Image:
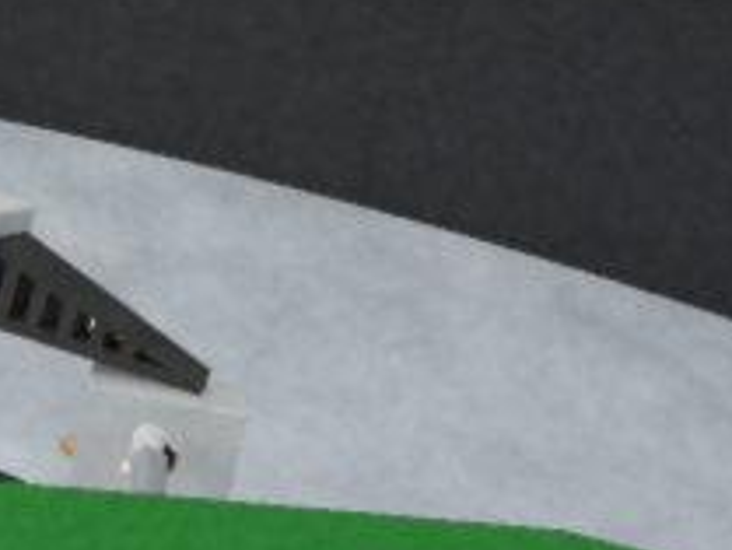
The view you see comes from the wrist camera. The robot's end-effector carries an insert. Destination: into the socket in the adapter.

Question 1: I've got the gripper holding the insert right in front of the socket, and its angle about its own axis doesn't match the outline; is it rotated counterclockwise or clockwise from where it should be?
It's rotated 16° counterclockwise from where it should be.
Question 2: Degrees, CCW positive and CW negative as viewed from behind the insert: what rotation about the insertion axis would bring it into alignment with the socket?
-16°
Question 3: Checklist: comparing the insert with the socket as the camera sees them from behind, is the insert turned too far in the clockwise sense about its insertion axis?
No
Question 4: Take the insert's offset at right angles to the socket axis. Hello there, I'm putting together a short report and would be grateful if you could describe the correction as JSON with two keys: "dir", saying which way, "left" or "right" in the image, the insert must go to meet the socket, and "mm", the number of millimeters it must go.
{"dir": "right", "mm": 2}
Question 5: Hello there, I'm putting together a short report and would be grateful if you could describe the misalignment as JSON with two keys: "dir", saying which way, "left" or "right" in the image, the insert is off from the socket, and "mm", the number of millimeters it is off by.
{"dir": "left", "mm": 2}
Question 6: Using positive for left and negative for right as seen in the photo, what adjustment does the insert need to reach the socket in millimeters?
-2 mm
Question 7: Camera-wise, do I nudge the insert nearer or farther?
farther
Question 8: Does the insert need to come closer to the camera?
No.
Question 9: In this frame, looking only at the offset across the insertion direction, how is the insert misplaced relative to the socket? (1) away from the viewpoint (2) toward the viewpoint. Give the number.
2
